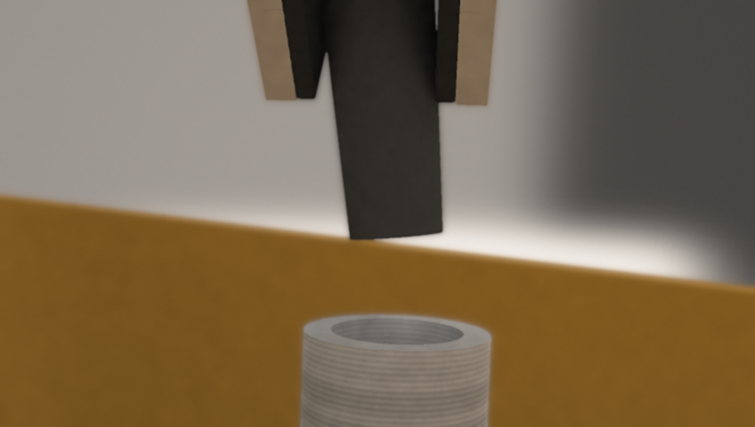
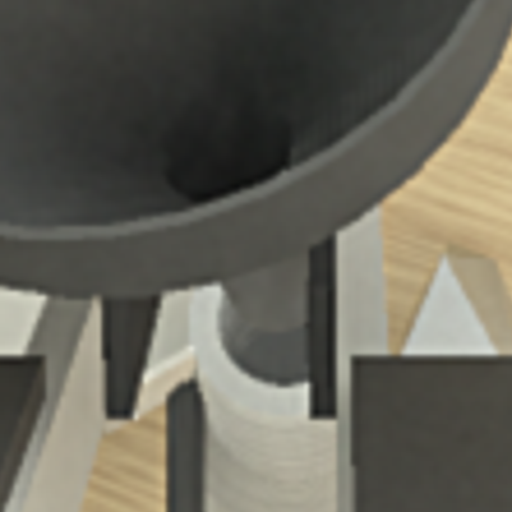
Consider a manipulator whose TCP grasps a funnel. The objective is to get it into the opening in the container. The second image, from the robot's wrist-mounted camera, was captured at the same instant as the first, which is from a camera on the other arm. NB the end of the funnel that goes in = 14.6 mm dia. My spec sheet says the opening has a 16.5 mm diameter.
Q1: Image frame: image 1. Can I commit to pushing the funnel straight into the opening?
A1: Not yet. Tilt the funnel's rear end 7 deg to the right, pivoting on its leading end. Then guide it straight in.

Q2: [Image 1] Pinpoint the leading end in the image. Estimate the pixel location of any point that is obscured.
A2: [396, 235]

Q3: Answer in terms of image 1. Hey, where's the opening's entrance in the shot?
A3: [397, 330]

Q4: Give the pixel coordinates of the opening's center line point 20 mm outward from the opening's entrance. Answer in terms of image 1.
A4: [403, 169]

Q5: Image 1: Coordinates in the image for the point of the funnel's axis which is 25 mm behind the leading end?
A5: [380, 32]

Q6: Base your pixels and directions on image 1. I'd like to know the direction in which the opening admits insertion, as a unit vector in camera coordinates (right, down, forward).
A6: [-0.04, 1.00, 0.04]

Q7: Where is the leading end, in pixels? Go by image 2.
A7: [279, 282]

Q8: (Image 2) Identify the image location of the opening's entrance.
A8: [286, 318]

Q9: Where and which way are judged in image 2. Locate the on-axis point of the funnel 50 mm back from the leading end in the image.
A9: [193, 64]

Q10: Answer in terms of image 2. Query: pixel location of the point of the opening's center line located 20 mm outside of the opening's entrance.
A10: [281, 253]

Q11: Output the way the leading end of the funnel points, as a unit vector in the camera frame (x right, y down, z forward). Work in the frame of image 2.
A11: [0.11, 0.49, 0.86]

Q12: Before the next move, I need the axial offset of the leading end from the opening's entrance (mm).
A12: 11.7 mm

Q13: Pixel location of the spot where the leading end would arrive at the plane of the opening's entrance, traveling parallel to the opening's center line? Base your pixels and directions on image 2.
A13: [282, 319]

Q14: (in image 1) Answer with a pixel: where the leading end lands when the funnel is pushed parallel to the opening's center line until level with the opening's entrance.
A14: [392, 330]

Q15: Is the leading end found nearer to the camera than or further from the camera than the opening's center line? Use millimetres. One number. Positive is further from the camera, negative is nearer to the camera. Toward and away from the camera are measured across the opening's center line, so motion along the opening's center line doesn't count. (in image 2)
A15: 0.0
